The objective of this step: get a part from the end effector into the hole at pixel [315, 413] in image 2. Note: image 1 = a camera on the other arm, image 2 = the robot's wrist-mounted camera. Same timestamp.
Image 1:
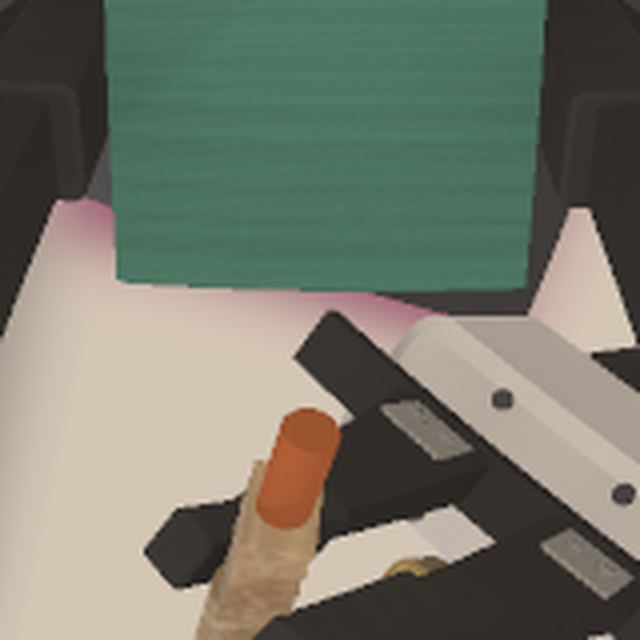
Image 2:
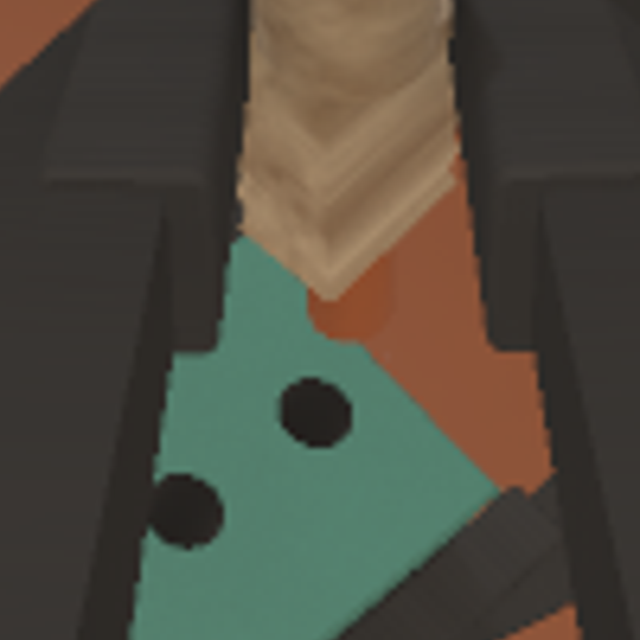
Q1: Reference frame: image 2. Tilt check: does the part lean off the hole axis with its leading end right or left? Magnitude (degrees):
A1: right, 18°
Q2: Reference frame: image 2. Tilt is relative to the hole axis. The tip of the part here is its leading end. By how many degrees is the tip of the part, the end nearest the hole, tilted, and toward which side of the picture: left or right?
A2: 18° to the right
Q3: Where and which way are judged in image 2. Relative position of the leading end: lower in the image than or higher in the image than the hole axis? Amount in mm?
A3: lower, 3.1 mm
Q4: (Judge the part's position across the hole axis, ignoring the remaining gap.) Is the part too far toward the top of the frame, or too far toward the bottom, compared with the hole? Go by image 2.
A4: Too far toward the bottom
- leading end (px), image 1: (311, 429)
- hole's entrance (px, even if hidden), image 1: (328, 247)
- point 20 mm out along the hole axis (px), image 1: (325, 409)
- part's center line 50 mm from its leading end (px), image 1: (241, 622)
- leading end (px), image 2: (349, 307)
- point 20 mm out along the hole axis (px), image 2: (383, 322)
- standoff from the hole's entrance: 27.4 mm
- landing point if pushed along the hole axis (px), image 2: (259, 435)
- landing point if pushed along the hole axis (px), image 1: (313, 220)
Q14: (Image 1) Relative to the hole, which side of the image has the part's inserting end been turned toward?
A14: Right
